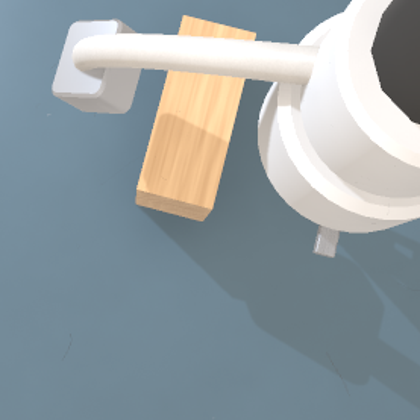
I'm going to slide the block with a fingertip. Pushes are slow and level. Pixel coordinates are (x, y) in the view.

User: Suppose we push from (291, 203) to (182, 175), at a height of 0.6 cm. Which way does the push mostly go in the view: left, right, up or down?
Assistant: left

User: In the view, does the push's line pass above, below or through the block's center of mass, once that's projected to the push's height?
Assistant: Below it

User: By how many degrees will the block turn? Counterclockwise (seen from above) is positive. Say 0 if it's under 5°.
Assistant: -23
